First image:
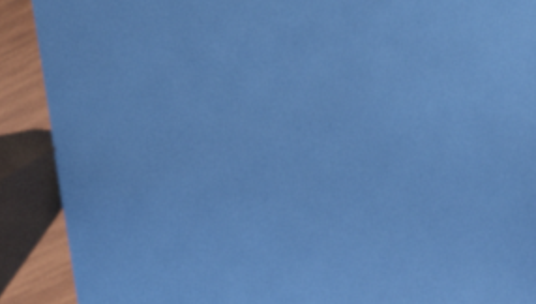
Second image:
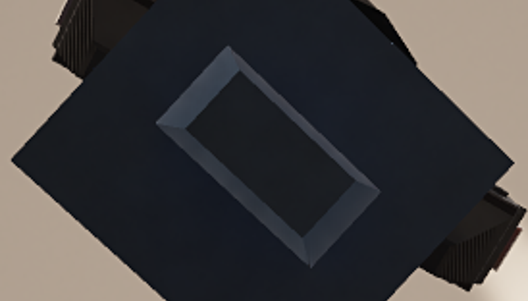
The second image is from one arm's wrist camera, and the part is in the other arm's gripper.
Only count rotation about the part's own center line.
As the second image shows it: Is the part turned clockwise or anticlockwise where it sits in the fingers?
Clockwise
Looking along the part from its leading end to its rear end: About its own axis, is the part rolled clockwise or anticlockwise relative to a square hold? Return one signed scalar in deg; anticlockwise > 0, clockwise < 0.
-14.1
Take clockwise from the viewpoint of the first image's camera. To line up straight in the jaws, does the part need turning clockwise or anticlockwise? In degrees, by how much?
14.1 degrees clockwise
